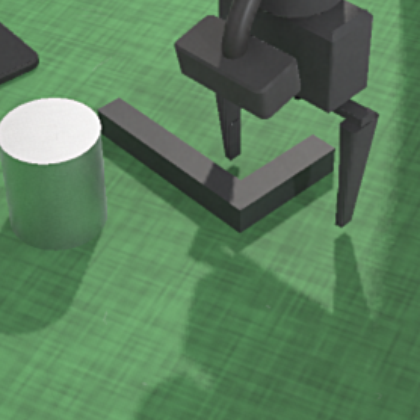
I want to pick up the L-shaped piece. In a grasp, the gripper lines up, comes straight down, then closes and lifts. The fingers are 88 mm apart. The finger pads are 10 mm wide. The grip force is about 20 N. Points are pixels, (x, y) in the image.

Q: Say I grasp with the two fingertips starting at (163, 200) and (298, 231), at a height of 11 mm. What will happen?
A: It slips out as the fingers close.
